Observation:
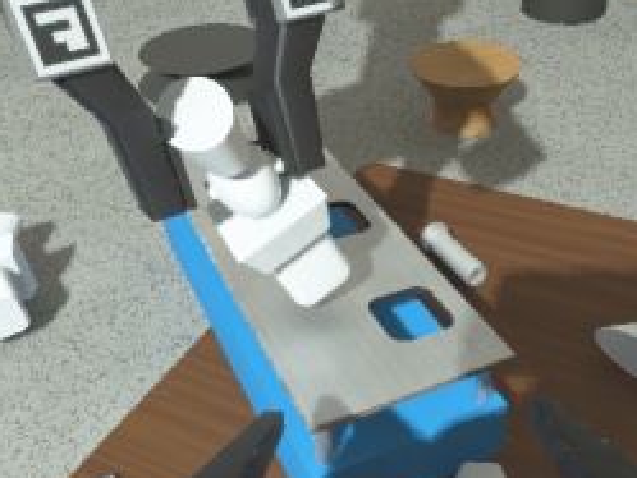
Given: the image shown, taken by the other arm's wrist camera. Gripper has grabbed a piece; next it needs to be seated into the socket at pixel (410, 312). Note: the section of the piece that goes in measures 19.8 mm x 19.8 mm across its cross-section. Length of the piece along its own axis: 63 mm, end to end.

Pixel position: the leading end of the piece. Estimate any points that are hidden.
(320, 278)

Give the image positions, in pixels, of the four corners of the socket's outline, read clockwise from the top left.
(362, 301), (424, 283), (460, 324), (395, 345)

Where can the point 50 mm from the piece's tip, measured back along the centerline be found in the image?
(224, 152)

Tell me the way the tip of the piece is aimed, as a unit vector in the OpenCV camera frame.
[0.42, 0.61, 0.68]

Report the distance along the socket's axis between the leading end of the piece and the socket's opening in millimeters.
9 mm

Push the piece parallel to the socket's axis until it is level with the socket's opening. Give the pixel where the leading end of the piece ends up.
(320, 300)

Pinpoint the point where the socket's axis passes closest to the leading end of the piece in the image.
(412, 291)

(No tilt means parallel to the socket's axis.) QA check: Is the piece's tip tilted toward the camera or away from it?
The tip is tilted 6° away from the camera.

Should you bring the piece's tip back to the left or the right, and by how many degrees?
The left, 28°

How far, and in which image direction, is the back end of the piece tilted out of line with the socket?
28° to the left

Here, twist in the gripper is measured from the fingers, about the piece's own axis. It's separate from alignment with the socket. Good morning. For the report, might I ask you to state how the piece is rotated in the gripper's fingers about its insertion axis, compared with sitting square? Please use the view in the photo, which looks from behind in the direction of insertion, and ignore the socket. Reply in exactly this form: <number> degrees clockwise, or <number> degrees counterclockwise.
6 degrees clockwise

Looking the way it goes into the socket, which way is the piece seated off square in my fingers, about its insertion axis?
Clockwise

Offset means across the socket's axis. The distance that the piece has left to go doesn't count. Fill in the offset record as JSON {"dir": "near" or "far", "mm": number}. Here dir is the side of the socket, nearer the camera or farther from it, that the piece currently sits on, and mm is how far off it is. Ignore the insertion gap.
{"dir": "far", "mm": 5}

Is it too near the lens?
No

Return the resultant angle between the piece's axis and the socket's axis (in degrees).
29 degrees
